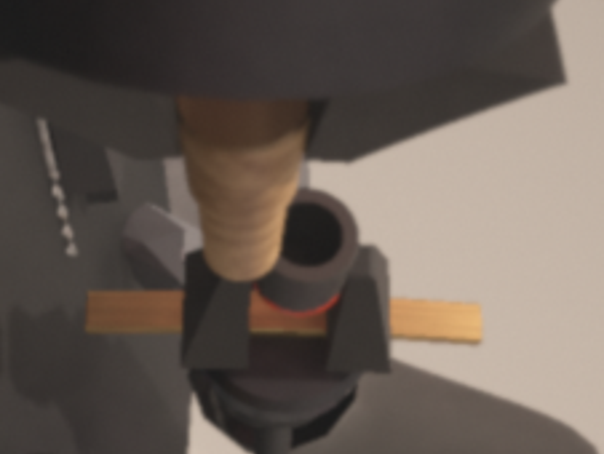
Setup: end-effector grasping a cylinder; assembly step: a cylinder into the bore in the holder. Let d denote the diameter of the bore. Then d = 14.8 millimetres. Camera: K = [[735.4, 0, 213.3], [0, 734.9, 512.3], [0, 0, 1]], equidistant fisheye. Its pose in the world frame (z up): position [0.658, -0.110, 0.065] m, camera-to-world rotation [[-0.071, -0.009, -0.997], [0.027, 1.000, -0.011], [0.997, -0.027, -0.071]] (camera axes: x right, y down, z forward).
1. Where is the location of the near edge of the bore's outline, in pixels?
(303, 267)

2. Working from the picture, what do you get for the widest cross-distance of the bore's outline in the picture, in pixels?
74 px

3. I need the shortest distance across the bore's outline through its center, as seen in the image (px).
66 px

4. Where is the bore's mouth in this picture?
(307, 233)

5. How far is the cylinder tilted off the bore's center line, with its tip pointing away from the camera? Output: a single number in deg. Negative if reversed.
1

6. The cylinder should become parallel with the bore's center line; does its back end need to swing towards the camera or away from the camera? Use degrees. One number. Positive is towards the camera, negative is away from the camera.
-1

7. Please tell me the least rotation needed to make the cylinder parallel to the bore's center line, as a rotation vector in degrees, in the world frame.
[0, 0, -1]

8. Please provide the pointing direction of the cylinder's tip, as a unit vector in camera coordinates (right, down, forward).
[0.03, 0.00, 1.00]

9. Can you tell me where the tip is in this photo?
(240, 245)

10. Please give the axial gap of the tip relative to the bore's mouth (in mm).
5 mm

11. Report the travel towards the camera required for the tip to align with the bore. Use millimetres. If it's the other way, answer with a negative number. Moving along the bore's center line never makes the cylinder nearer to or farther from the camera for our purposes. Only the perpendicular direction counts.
-7

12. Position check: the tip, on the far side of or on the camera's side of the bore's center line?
Camera's side

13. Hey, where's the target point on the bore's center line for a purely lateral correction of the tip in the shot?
(309, 224)

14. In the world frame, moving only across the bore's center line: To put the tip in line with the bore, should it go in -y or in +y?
-y

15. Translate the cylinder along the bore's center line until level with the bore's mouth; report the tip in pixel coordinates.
(240, 254)

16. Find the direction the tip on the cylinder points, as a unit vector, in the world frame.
[-1.00, -0.01, -0.04]

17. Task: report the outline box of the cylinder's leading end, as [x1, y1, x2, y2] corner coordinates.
[203, 211, 278, 280]

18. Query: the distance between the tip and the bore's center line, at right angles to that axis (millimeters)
14 mm
